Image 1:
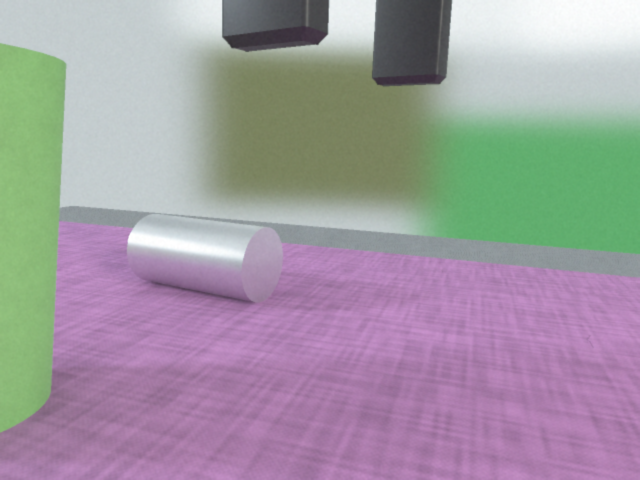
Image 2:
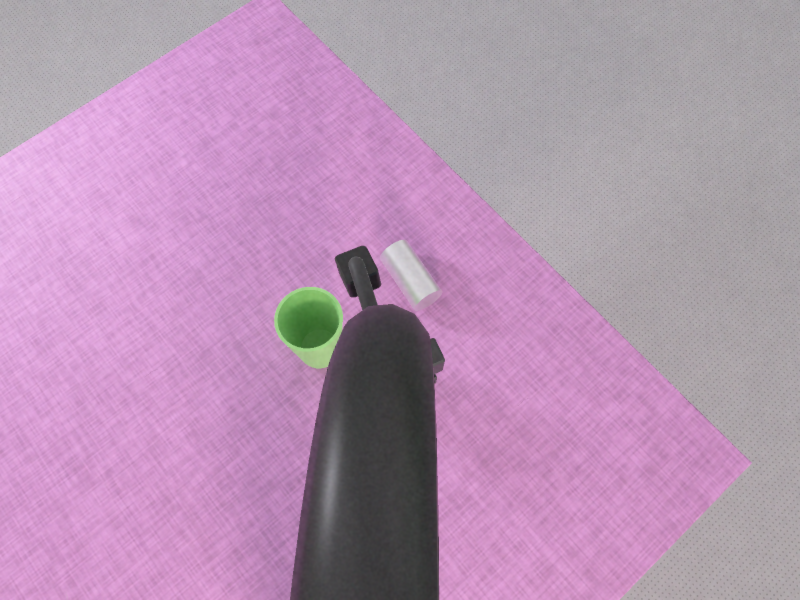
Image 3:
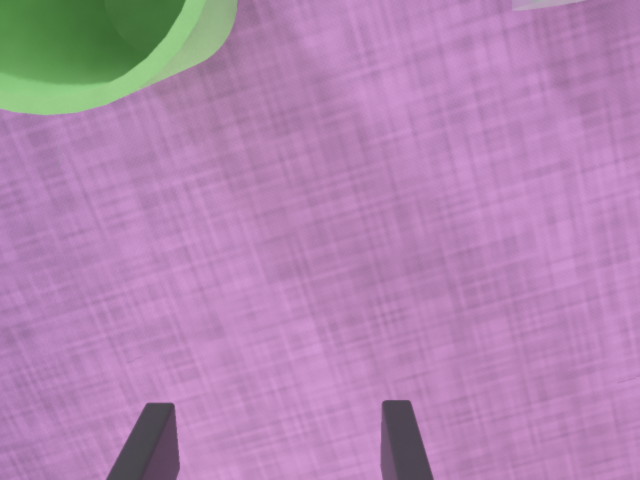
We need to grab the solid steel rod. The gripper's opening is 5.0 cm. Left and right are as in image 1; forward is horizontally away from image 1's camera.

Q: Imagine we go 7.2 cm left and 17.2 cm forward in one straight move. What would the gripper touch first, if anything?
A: Nothing
